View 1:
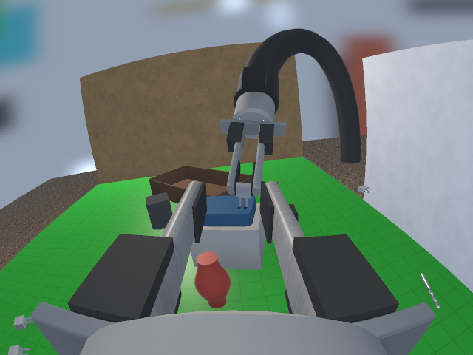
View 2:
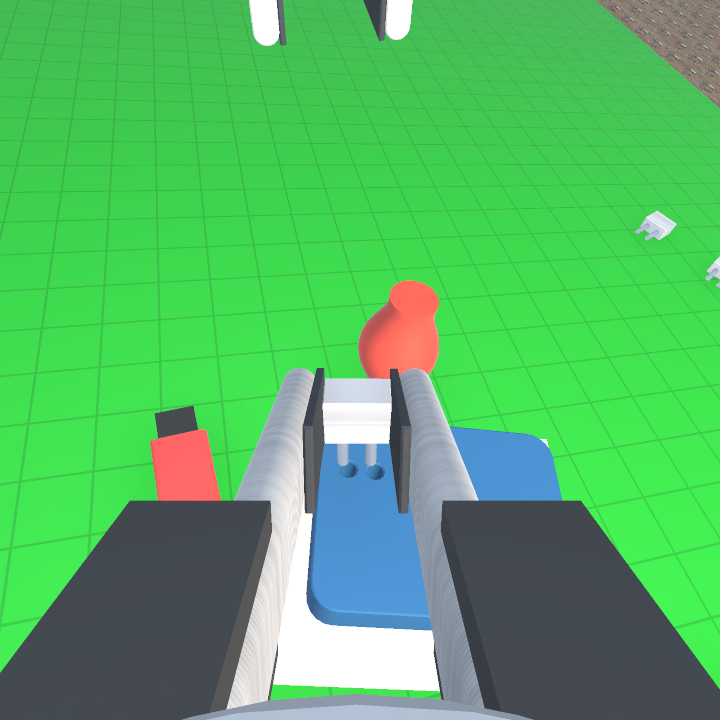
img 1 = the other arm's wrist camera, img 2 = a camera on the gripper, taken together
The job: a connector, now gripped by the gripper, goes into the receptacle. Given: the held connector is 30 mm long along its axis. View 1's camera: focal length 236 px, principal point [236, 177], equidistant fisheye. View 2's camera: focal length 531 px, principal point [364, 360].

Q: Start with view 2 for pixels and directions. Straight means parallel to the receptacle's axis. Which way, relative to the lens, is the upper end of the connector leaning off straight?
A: Away from the lens
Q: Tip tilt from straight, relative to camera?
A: 6° toward the camera.
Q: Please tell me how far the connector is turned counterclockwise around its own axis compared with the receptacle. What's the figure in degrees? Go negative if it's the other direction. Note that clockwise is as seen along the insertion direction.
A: 1
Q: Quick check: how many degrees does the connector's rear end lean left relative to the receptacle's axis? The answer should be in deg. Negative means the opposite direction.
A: 10
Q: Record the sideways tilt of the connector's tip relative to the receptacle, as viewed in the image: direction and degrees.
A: Right, 10°
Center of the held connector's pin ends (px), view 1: [243, 205]
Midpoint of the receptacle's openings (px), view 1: [242, 207]
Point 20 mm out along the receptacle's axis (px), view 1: [240, 192]
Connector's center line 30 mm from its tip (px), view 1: [243, 184]
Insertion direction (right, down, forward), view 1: [0.12, 0.94, 0.32]
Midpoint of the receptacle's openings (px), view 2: [362, 469]
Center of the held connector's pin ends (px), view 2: [356, 461]
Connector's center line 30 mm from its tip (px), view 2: [357, 390]
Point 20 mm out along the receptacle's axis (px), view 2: [373, 436]
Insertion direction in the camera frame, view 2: [-0.15, 0.60, 0.79]
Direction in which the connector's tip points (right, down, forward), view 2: [-0.01, 0.72, 0.69]
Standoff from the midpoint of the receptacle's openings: 2.7 mm
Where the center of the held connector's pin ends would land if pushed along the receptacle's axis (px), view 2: [355, 465]
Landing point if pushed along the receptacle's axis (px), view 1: [243, 207]
